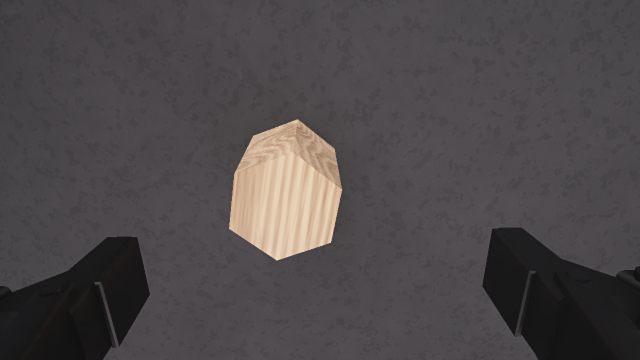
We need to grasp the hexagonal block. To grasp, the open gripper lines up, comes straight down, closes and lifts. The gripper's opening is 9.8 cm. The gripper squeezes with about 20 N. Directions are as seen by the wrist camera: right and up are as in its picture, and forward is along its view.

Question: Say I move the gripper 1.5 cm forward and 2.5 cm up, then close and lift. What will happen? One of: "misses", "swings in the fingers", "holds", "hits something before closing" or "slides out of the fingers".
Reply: holds

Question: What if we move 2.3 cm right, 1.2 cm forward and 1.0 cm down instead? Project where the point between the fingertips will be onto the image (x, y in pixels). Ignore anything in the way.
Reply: (390, 287)

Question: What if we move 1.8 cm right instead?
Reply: (378, 261)

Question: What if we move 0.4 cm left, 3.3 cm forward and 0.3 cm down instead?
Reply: (307, 251)

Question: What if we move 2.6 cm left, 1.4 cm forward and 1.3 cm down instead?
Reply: (235, 291)

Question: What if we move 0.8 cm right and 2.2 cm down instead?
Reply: (344, 338)

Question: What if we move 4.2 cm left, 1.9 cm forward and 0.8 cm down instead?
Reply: (191, 272)

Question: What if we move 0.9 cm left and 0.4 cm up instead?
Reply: (283, 247)

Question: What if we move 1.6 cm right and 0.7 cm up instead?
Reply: (372, 237)
